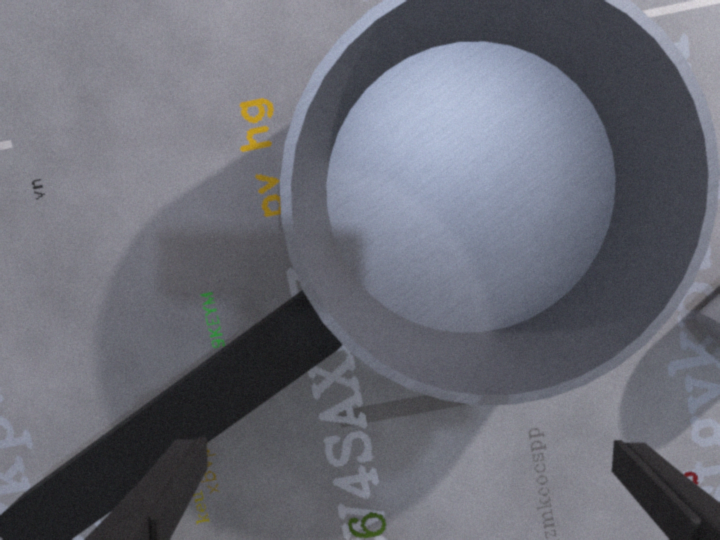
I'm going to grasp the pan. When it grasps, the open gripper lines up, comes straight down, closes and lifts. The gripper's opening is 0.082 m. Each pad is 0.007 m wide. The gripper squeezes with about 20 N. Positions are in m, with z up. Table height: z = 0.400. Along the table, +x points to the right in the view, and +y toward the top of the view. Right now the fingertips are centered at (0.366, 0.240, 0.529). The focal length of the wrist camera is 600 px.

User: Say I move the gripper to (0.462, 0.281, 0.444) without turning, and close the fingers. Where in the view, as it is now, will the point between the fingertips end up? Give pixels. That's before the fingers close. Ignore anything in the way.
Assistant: (683, 220)

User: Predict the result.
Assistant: It swings in the fingers, since they grip too far from its center of mass.

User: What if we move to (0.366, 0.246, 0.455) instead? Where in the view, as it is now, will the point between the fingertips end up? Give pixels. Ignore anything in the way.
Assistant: (392, 332)

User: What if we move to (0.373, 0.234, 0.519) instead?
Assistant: (440, 460)

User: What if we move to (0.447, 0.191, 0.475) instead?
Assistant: (660, 527)

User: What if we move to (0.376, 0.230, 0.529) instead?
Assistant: (456, 500)
